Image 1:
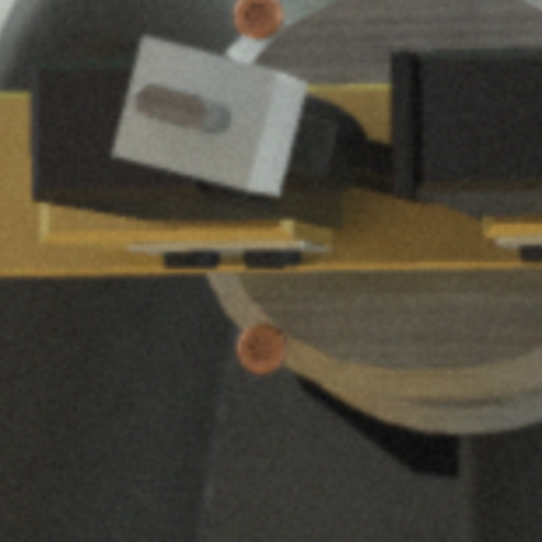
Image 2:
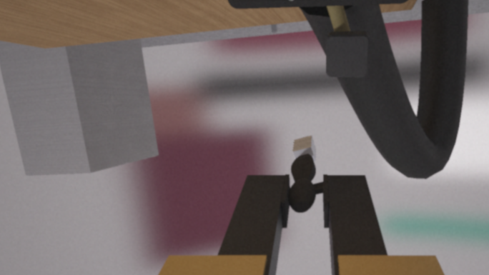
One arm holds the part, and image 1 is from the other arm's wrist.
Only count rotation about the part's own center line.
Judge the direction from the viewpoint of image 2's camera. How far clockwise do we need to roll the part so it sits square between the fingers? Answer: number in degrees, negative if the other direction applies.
15.7

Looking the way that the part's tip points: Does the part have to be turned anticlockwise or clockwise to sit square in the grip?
clockwise

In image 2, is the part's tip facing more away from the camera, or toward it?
away

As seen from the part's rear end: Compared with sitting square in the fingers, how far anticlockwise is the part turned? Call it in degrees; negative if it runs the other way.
15.7
